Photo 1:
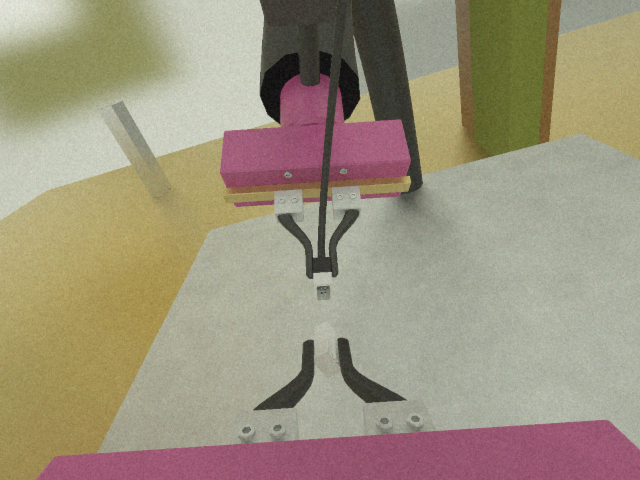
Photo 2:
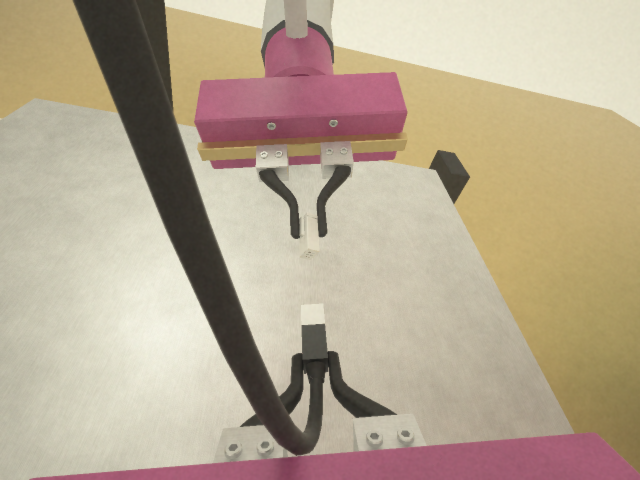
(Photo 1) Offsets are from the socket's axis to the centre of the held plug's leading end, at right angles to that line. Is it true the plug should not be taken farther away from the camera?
No

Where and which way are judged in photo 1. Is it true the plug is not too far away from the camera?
Yes

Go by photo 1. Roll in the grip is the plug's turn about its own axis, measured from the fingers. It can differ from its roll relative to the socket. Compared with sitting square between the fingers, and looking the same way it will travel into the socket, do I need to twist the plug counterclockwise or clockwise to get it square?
clockwise

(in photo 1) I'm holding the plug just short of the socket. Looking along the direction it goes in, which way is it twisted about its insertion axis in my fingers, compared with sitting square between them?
Counterclockwise

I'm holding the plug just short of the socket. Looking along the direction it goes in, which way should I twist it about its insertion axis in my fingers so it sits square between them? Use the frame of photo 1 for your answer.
Clockwise

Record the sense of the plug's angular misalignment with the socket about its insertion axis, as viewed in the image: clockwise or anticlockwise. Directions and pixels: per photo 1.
anticlockwise

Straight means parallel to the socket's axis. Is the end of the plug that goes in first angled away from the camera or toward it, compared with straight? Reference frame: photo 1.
away

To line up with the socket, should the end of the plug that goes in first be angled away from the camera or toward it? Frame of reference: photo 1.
toward

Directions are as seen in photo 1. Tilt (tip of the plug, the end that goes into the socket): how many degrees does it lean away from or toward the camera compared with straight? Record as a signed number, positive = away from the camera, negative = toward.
12°
